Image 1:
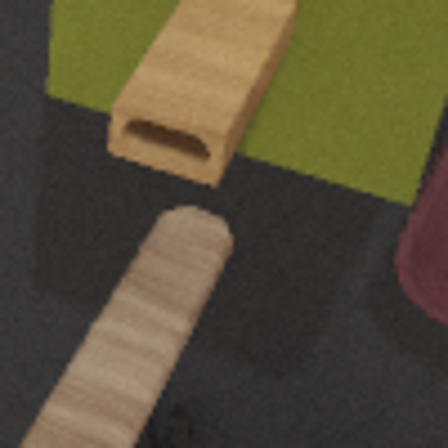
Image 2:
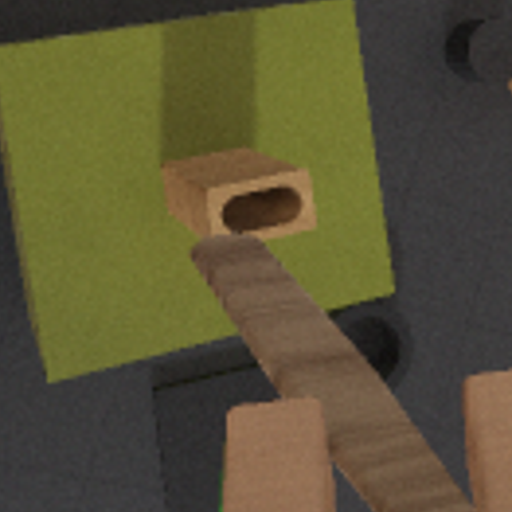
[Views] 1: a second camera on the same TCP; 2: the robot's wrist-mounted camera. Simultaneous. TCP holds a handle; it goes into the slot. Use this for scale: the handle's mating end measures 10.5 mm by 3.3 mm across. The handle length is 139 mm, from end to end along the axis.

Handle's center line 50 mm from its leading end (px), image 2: x=330, y=386
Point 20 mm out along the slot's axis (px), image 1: x=115, y=228
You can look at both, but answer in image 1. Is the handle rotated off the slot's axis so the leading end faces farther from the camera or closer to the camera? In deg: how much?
Farther, 8.1°
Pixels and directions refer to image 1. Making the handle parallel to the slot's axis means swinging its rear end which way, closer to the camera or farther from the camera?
Farther
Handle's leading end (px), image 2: x=220, y=241
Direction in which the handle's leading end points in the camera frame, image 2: [-0.40, -0.16, 0.90]
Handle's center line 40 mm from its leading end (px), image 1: x=102, y=401
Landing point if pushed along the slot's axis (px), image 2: x=201, y=227
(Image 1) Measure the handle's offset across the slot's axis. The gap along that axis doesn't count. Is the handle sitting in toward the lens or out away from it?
in
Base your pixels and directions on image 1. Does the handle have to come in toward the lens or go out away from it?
out
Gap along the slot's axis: 13.3 mm
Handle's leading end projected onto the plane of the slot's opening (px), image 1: x=233, y=160
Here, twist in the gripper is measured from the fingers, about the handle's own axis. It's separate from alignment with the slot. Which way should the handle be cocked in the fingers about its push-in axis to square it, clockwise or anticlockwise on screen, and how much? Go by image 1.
anticlockwise, 6.2°
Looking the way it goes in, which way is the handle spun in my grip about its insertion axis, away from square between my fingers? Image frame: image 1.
Clockwise
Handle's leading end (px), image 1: x=204, y=217
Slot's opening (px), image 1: x=165, y=143
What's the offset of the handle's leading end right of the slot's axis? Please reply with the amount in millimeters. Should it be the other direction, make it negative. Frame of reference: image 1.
9.7
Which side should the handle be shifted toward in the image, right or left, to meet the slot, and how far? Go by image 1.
Left, 9.7 mm
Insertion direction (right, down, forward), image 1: [0.43, -0.57, 0.71]
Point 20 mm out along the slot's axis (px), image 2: x=298, y=228
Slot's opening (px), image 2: x=262, y=209
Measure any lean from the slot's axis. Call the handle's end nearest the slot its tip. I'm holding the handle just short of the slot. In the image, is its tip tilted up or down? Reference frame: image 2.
Up
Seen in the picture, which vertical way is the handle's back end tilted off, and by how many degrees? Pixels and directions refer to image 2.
Down, 8.2°
